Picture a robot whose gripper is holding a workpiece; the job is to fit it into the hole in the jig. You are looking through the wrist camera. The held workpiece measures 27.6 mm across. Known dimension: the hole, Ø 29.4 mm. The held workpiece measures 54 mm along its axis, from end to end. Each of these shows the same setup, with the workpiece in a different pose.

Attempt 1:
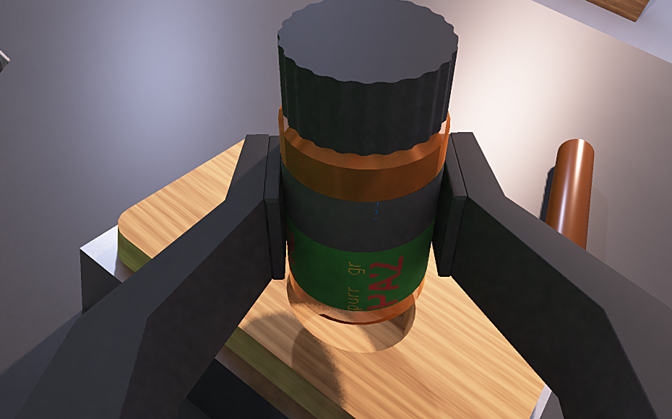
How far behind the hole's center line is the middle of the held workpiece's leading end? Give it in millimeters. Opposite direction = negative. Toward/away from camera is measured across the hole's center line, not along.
-3.0
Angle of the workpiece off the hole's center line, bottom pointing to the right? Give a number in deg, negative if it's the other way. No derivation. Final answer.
14
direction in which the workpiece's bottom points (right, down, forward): [-0.01, 0.73, 0.69]

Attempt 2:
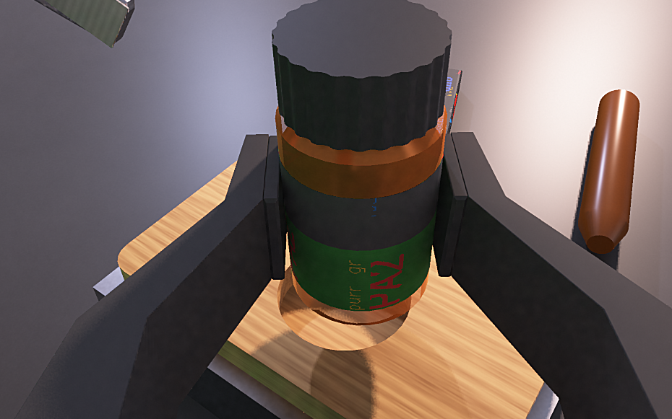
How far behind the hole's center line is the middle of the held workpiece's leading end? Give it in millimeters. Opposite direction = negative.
-2.9
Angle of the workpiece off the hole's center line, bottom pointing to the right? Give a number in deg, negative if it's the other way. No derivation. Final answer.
2
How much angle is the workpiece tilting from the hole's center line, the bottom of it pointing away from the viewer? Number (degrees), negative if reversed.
-1
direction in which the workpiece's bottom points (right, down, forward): [0.02, 0.74, 0.67]

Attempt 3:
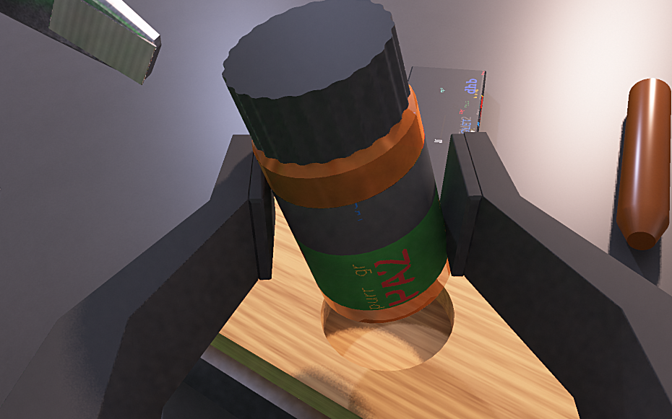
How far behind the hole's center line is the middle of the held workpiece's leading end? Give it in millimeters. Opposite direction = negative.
0.1
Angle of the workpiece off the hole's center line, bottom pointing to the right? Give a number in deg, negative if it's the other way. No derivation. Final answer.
11
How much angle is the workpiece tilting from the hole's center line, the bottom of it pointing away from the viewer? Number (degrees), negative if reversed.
1
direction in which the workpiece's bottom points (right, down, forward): [0.27, 0.69, 0.67]

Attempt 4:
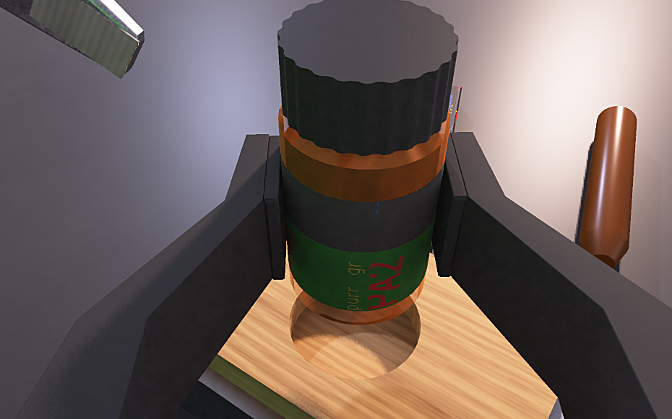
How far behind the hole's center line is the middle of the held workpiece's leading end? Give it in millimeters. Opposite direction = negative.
0.0
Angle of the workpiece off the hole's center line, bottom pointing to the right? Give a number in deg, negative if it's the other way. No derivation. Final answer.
0
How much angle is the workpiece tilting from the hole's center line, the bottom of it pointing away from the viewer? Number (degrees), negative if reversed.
0
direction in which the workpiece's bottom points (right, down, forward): [-0.01, 0.73, 0.69]

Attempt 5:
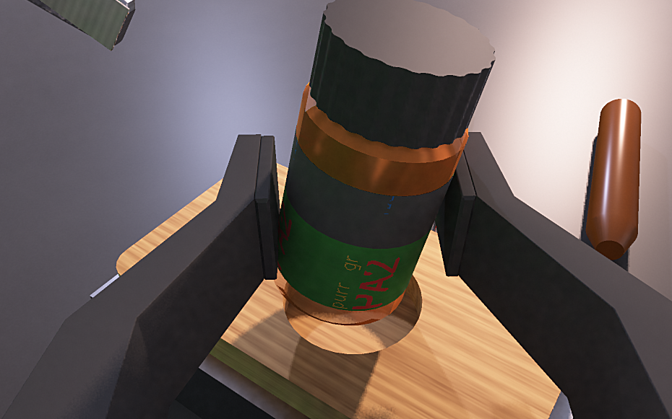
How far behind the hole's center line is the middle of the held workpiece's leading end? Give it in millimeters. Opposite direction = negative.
-0.8
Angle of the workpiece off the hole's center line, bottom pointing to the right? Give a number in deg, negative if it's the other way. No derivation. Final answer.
-11
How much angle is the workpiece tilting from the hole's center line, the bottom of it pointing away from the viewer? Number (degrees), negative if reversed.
-1
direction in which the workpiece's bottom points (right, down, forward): [-0.20, 0.75, 0.63]

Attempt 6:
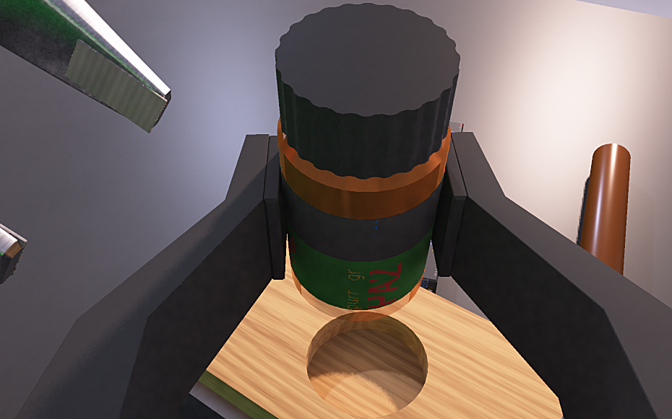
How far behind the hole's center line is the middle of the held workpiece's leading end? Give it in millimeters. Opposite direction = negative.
2.1
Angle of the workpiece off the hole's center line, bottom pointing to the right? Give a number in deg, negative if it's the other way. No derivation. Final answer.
0
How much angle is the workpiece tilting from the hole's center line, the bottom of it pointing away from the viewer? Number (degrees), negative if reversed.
8
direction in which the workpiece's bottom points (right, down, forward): [0.00, 0.64, 0.77]
